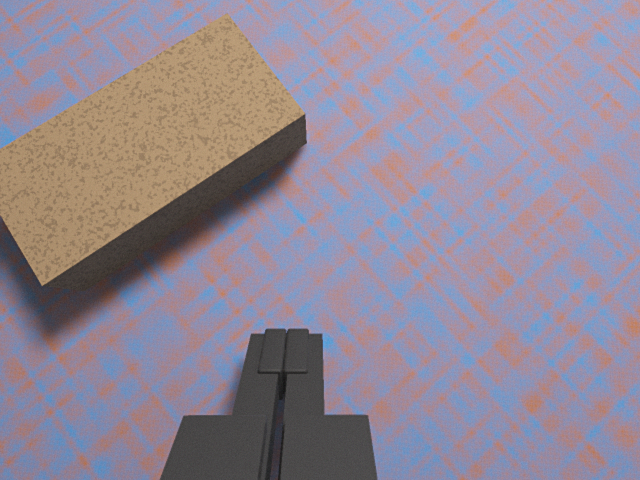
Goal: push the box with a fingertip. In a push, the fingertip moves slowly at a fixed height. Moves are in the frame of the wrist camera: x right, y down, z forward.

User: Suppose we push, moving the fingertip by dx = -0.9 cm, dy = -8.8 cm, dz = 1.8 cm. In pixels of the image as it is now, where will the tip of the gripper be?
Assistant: [269, 112]

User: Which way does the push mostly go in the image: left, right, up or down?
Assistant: up

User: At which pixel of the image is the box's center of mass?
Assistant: [155, 153]

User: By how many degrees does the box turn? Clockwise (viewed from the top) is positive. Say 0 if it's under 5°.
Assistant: -23
